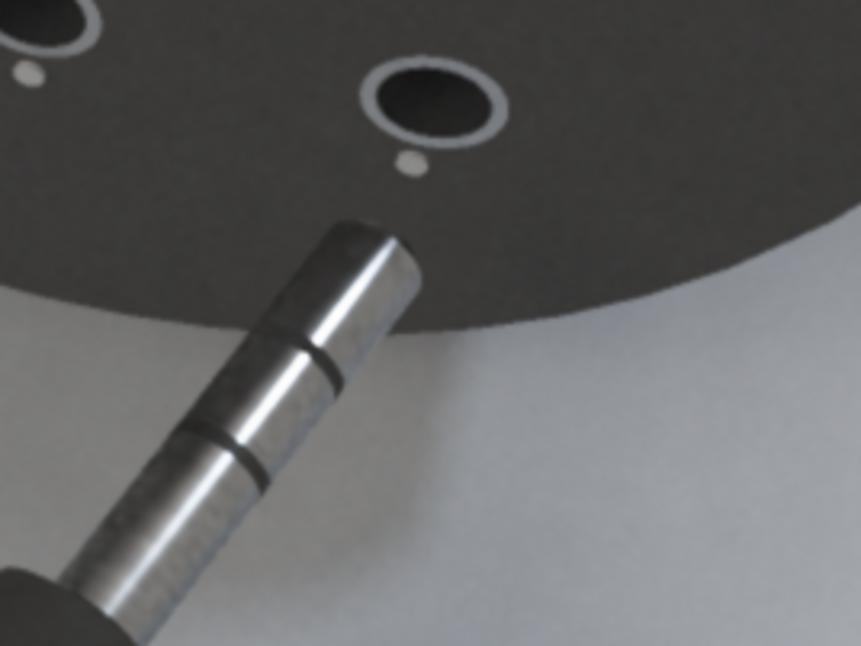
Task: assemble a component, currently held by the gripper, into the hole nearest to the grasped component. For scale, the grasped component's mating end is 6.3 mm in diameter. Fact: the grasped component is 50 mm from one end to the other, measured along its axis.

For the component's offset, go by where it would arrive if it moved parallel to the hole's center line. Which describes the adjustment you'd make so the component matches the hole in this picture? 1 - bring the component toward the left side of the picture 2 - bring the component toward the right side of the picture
2
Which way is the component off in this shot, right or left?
It's off to the left.
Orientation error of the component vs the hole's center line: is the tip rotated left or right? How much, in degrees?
right, 21°
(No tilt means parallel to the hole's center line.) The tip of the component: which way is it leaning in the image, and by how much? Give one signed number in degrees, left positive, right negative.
-21°
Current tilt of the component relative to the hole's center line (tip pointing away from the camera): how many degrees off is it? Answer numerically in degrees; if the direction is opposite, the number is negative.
0
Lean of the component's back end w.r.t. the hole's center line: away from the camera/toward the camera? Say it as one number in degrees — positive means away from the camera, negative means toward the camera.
0
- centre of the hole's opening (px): (433, 102)
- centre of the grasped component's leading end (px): (383, 247)
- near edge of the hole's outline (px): (442, 67)
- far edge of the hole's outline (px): (425, 136)
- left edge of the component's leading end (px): (351, 228)
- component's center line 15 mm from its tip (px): (238, 435)
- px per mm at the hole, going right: 16.7
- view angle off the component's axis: 61°
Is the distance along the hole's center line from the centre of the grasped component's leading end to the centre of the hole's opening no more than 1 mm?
no
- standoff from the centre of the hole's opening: 10.9 mm
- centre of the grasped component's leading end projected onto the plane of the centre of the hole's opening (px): (421, 95)
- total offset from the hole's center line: 1.0 mm
